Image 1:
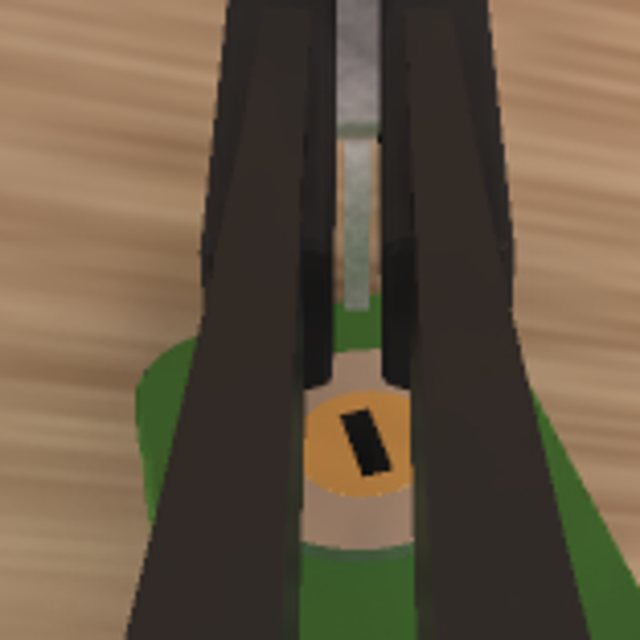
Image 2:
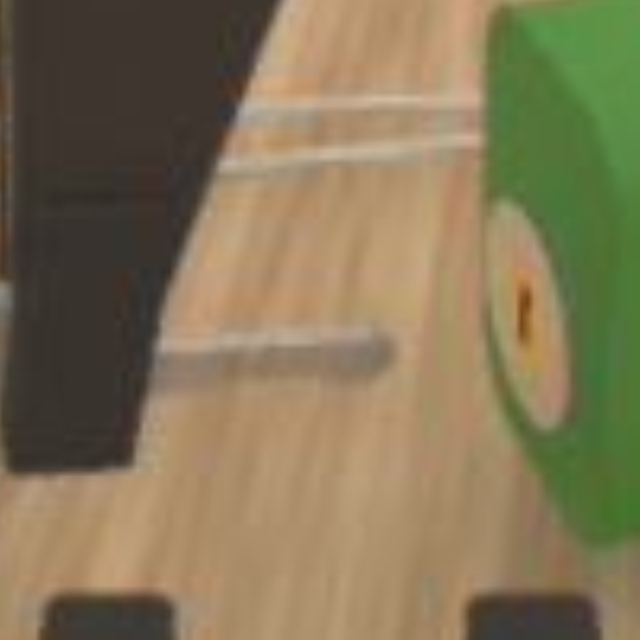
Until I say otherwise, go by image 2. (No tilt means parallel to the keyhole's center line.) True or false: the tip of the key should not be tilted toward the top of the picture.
False
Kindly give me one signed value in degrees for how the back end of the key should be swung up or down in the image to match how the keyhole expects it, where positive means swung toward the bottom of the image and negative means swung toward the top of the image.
+8°
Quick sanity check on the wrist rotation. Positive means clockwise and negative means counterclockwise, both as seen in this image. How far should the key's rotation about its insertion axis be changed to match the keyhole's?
-16°
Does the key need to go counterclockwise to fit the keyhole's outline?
Yes
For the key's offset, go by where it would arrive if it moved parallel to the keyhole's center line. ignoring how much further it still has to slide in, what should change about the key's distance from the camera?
make it closer
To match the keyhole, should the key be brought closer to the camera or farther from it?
Closer
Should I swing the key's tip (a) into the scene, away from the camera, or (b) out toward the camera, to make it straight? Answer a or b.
b
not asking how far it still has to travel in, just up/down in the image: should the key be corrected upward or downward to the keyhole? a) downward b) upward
b
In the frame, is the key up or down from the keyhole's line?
It's down from the line in the frame.
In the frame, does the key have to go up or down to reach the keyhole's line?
It has to go up in the frame.
